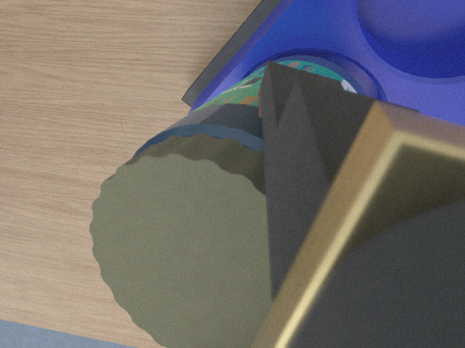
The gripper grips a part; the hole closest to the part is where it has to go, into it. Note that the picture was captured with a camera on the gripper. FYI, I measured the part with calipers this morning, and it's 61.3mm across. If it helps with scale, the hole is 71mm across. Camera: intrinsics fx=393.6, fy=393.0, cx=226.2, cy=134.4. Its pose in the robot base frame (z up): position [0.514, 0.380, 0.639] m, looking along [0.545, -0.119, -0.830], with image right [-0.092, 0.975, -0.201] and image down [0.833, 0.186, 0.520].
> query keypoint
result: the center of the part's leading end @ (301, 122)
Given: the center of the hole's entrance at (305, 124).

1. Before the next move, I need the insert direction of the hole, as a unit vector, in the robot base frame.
[0.00, 0.00, -1.00]
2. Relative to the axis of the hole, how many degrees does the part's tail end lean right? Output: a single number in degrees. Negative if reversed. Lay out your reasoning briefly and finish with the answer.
Leading end at (301, 122)
50 mm back along its center line: (269, 168)
If it were straight, that would be at (295, 193)
The difference has a component of 27.9 px left
At about 2.92 px/mm, that's 27.9 / 2.92 = 9.6 mm
Its tail end leans asin(9.6 / 50) = 11° that way, so its leading end points right
Answer: -11
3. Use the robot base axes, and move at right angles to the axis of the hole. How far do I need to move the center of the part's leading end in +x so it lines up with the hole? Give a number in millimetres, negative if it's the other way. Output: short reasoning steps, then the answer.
Move right ≈ 1.8 mm, along [-0.13, 0.99, 0.00]
Move away from the camera ≈ 5.1 mm, along [0.99, 0.13, 0.00]
x: 1.8 × -0.13 + 5.1 × 0.99 = 4.8 mm
Answer: 4.8
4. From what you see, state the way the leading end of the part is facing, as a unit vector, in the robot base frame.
[0.14, 0.21, -0.97]
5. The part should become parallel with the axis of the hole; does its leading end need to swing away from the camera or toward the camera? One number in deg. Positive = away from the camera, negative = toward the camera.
-10
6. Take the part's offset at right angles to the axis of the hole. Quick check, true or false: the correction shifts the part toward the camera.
False
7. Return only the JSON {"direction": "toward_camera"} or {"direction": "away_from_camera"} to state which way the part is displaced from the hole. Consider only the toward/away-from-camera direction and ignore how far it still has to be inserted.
{"direction": "toward_camera"}
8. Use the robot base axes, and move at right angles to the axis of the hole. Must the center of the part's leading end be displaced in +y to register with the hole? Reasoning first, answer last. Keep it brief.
Move right ≈ 1.8 mm, along [-0.13, 0.99, 0.00]
Move away from the camera ≈ 5.1 mm, along [0.99, 0.13, 0.00]
y: 1.8 × 0.99 + 5.1 × 0.13 = 2.4 mm
Answer: yes
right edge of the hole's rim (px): (384, 129)
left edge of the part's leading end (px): (242, 114)
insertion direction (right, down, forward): [0.20, -0.52, 0.83]
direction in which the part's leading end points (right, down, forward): [0.39, -0.35, 0.85]
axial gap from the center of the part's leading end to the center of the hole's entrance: 7.4 mm
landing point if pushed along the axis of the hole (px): (302, 114)
